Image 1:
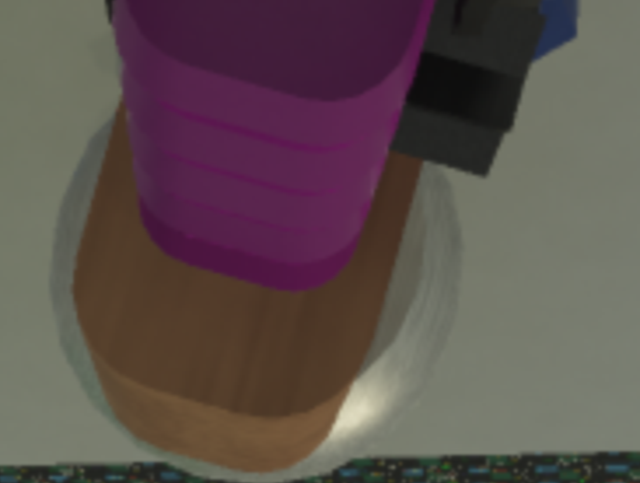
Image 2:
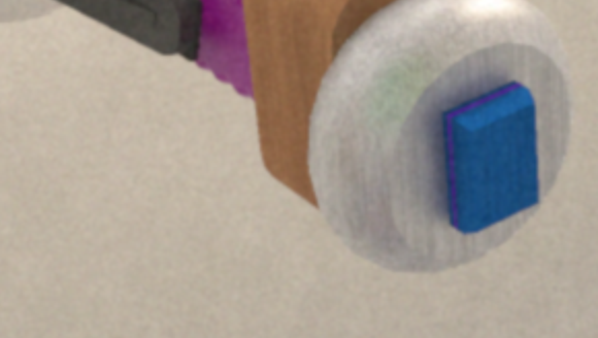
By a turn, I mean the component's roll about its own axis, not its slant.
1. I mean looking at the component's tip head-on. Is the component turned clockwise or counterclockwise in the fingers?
counterclockwise
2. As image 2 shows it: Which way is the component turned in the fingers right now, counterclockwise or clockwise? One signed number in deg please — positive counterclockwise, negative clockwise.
+14
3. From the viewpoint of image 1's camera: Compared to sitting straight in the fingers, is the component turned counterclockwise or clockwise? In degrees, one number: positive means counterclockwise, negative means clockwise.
-14
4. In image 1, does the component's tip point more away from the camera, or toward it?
away
